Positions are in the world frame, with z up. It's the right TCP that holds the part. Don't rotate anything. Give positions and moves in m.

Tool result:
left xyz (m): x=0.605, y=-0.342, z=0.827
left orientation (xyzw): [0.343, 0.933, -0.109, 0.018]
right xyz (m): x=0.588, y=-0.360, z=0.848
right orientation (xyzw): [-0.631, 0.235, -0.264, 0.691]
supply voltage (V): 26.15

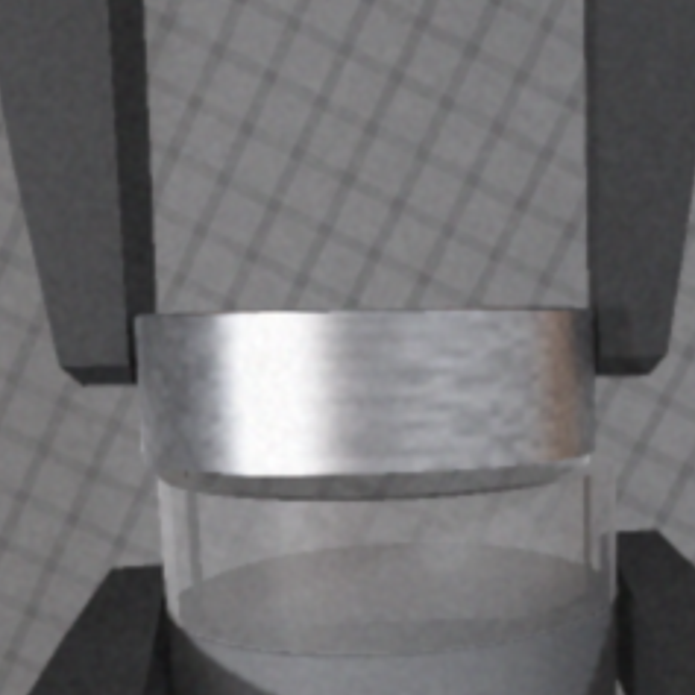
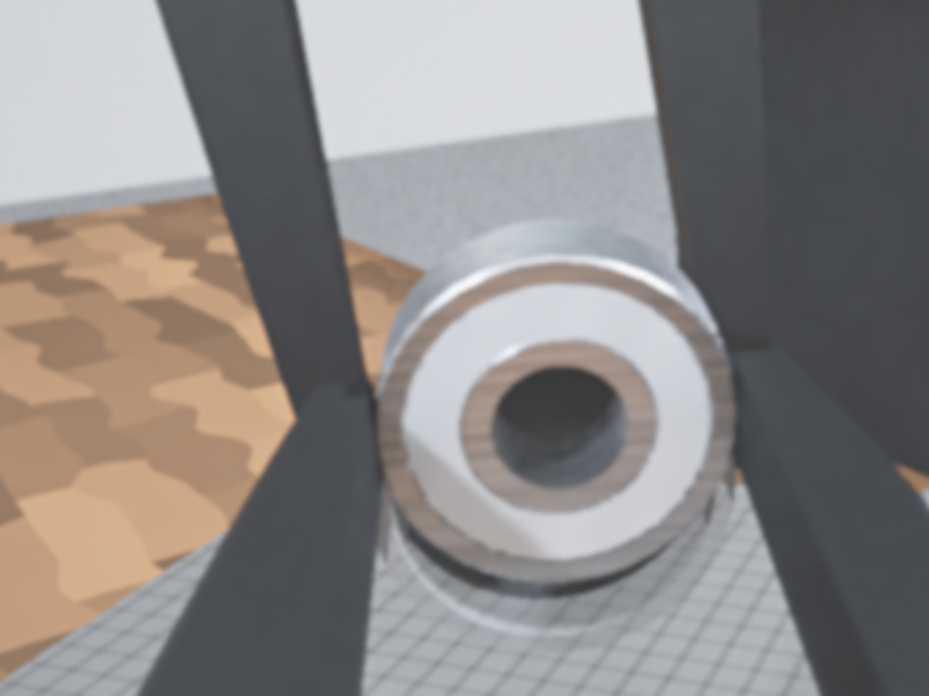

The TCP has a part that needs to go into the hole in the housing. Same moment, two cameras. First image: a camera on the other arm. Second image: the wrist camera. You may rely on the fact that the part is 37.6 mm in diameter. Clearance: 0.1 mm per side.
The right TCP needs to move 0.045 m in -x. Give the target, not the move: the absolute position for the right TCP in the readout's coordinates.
x=0.543, y=-0.360, z=0.848
